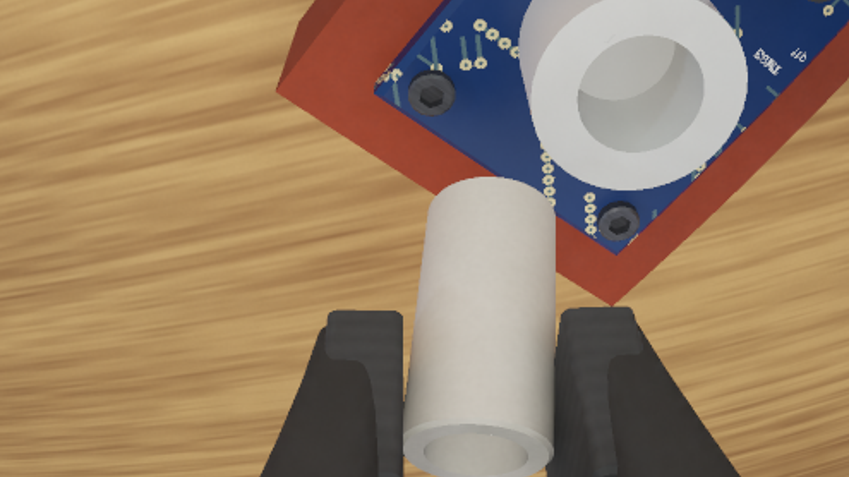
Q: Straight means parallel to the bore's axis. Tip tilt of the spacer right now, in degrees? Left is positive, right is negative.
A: -10°
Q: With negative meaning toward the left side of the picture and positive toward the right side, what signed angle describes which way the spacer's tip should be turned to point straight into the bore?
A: -10°
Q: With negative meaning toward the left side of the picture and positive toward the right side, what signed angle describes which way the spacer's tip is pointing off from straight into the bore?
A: +10°
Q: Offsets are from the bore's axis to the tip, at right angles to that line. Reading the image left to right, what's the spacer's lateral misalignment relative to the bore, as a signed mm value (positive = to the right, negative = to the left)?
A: -20.5 mm
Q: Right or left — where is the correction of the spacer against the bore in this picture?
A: Right
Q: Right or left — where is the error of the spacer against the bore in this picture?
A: Left
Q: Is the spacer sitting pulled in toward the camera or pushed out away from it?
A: Pushed out away from the camera, 7.6 mm.
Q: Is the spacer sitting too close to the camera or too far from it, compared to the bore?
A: Too far
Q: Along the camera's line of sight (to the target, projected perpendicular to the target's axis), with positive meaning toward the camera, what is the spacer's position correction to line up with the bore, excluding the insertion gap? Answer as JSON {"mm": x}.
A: {"mm": 7.6}
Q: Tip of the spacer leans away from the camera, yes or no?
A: No
